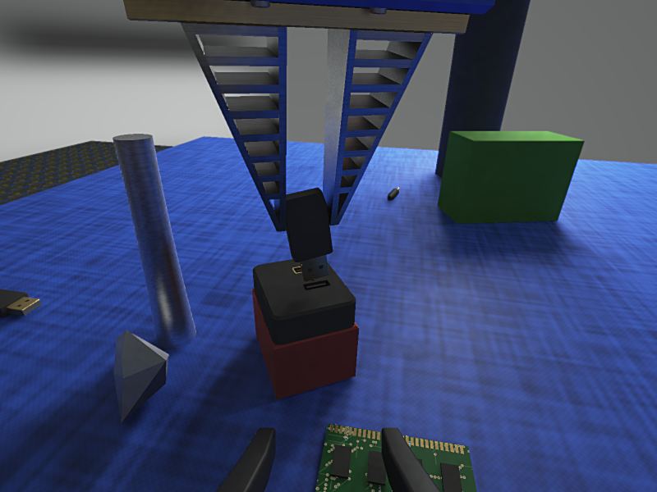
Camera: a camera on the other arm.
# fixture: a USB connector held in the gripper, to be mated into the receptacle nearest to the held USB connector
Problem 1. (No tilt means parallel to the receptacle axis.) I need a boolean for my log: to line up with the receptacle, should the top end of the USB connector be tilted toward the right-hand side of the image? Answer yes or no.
yes

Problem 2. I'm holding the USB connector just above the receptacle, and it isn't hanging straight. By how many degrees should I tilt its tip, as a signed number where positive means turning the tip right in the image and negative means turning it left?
-8°

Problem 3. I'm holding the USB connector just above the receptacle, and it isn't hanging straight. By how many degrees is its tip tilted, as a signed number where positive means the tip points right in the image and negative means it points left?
8°

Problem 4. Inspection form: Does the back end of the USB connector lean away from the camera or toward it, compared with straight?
The back end leans 3° toward the camera.

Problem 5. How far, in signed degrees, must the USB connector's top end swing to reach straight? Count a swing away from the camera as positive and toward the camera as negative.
+3°

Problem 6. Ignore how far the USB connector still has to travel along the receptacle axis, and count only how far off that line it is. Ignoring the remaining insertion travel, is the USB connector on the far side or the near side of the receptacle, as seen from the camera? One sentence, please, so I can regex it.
It is on the near side.

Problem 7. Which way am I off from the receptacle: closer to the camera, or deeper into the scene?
Closer to the camera.

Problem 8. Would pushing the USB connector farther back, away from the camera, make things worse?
No
